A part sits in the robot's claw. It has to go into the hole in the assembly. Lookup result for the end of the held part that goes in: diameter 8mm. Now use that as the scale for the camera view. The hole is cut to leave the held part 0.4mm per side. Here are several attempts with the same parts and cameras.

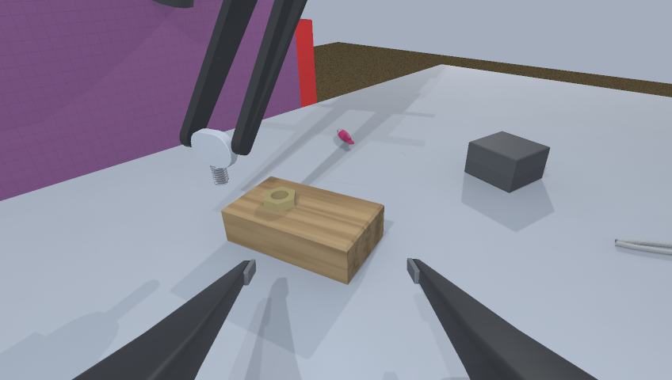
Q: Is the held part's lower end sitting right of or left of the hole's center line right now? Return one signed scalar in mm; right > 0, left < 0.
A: -27.2
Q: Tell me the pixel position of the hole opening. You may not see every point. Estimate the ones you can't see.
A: (279, 194)

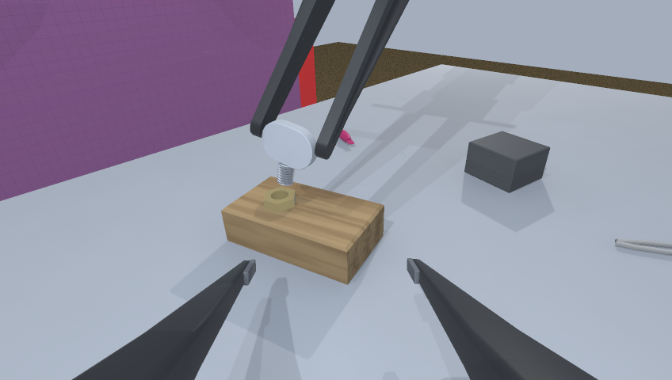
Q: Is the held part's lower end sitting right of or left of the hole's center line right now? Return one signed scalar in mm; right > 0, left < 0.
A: 3.5
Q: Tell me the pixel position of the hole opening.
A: (279, 194)

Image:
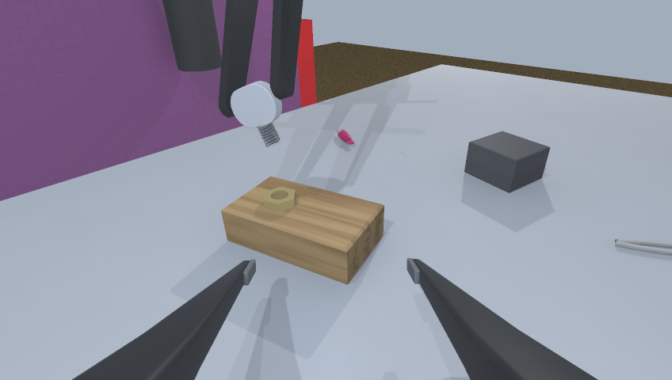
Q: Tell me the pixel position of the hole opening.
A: (279, 194)

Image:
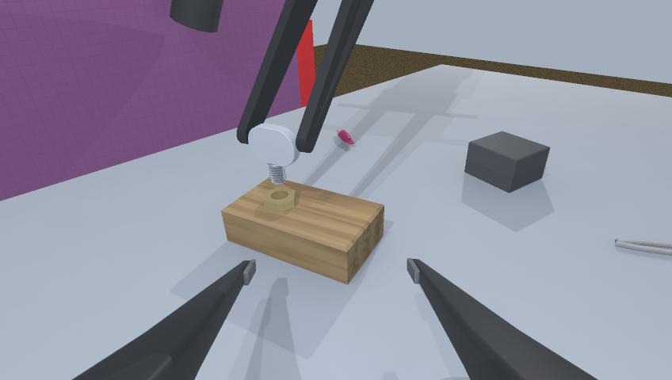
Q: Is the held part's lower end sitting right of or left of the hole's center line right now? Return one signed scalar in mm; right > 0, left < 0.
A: 0.3
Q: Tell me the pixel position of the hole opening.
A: (279, 194)

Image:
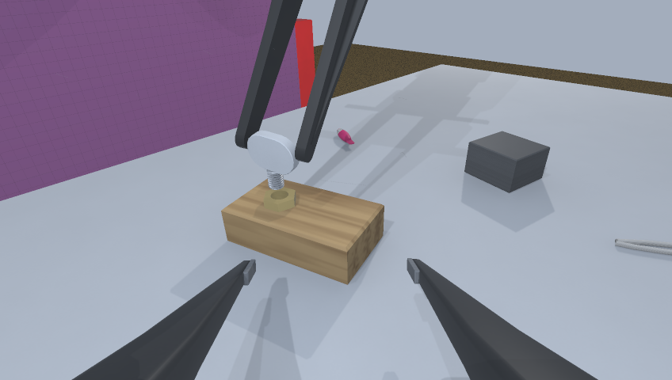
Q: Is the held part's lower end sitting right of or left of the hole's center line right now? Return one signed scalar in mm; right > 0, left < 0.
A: -0.9
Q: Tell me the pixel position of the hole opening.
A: (279, 194)

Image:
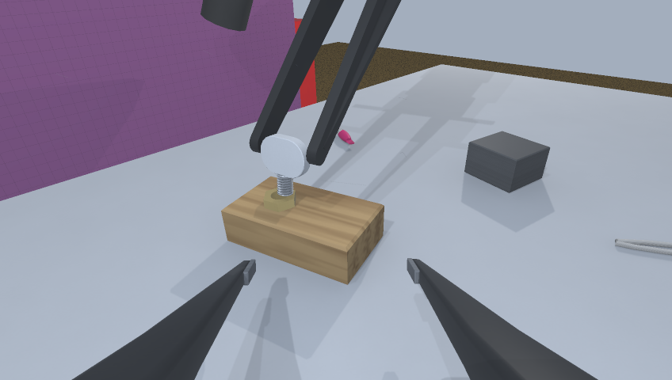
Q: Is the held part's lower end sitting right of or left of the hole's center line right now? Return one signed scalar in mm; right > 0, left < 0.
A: 2.9
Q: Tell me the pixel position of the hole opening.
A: (279, 194)

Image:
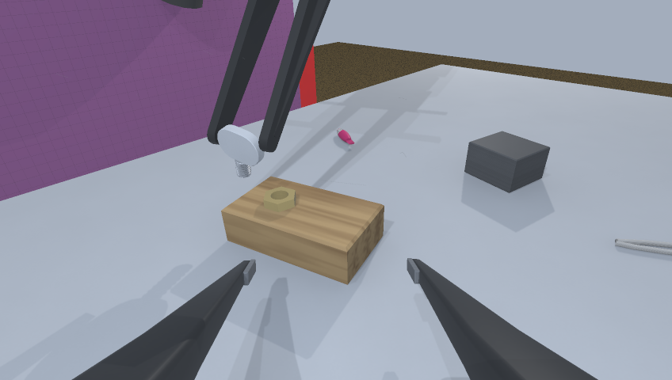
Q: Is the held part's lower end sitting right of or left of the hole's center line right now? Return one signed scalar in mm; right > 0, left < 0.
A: -16.3
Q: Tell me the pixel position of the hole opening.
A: (279, 194)
